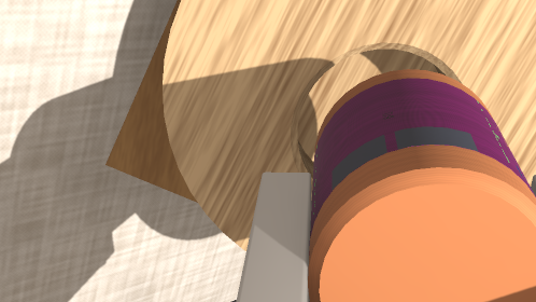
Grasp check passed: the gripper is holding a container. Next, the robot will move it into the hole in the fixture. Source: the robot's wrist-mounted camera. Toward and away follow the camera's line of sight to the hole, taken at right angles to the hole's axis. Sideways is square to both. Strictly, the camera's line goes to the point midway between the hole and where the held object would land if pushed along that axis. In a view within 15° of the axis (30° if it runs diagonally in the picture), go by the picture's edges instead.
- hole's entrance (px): (382, 134)
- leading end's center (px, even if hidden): (405, 155)
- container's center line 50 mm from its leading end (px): (430, 268)
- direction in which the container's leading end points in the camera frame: [0.02, -0.42, 0.91]
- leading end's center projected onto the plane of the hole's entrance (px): (388, 125)
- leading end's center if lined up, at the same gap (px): (399, 165)
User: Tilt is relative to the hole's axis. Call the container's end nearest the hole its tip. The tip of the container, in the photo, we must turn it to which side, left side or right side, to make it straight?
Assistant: left
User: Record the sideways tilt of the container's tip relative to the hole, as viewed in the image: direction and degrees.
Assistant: Right, 7°
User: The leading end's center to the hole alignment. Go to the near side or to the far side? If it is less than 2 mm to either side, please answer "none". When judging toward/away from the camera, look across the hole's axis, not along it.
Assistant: none
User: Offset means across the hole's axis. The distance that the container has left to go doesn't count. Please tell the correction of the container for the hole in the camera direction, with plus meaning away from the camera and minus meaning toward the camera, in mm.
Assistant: +1.3 mm
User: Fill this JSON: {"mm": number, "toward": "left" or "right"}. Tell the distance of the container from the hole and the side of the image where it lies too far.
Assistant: {"mm": 2.5, "toward": "right"}
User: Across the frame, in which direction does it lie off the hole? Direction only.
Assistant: right
